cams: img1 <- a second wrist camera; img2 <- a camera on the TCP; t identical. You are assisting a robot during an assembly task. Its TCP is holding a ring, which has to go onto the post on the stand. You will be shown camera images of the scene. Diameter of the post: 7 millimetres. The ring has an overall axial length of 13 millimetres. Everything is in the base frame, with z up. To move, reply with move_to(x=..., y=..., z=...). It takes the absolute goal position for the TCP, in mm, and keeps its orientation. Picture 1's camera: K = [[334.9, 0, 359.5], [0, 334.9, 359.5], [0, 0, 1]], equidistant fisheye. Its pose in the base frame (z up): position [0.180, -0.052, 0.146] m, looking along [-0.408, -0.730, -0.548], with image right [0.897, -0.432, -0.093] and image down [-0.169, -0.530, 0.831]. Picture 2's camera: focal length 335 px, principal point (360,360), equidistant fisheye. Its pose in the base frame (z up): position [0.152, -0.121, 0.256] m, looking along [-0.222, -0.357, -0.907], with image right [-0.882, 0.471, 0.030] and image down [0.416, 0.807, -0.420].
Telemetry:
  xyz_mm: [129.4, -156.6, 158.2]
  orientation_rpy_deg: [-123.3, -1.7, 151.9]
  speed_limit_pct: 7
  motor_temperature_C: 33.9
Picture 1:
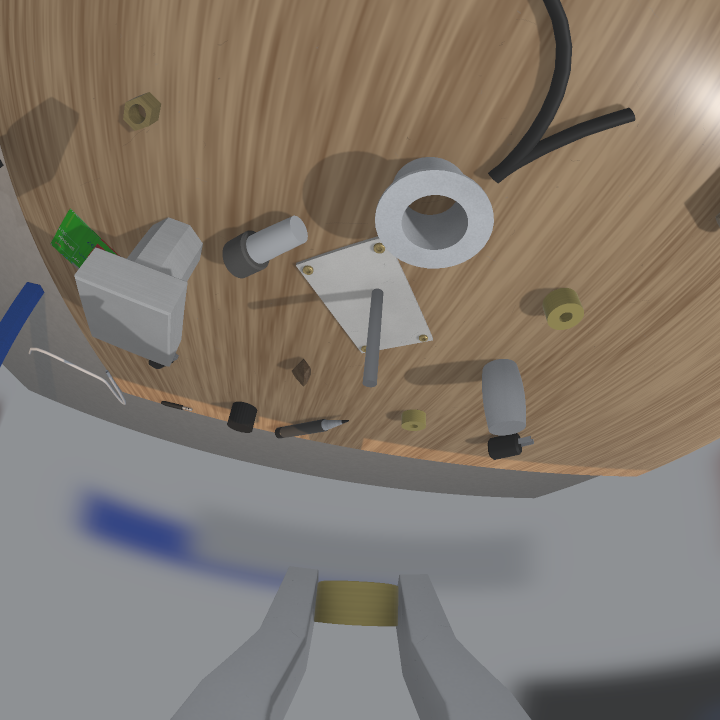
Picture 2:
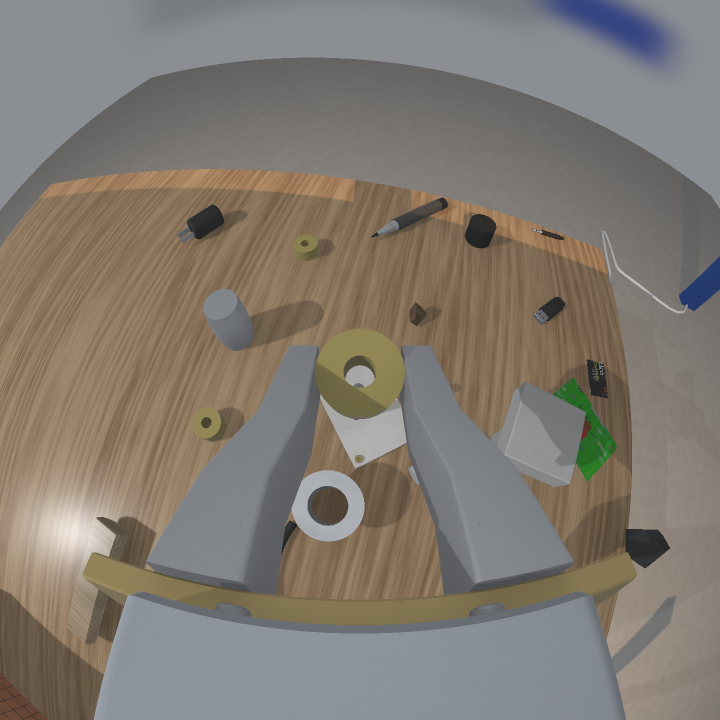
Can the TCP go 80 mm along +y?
move_to(x=129.4, y=-76.6, z=158.2)
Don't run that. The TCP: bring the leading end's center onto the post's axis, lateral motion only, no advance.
move_to(x=113.7, y=-182.1, z=158.2)
